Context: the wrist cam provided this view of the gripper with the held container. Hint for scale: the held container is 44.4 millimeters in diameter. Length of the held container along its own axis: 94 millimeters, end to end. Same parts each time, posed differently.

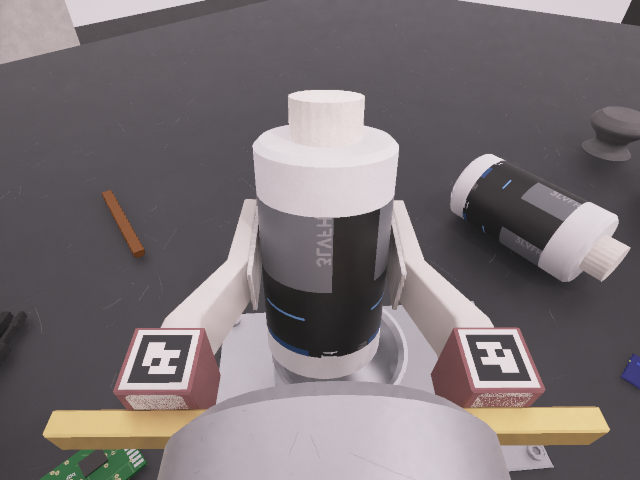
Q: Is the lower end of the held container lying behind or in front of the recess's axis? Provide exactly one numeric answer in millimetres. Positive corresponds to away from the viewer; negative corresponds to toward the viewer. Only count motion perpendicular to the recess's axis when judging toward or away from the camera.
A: -1
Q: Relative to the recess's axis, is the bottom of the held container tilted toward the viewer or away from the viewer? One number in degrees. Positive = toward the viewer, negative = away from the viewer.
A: 12.1
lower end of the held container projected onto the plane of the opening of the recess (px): (323, 344)

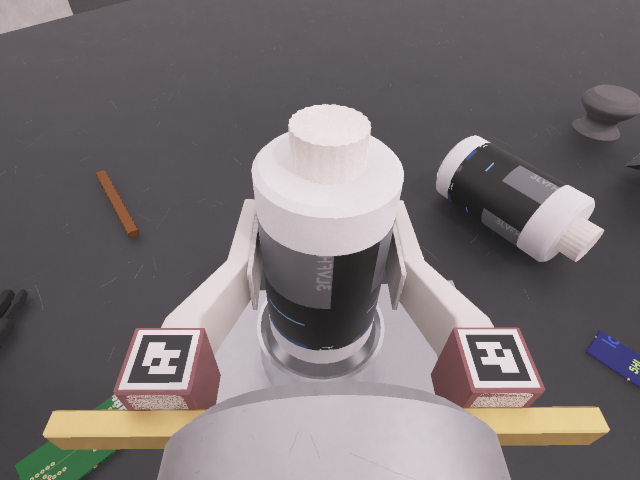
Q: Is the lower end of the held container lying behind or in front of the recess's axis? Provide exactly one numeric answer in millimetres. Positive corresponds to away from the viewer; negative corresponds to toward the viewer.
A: 0
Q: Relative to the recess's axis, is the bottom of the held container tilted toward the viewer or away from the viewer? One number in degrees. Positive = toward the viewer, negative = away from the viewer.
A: 0.0
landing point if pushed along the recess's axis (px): (320, 321)
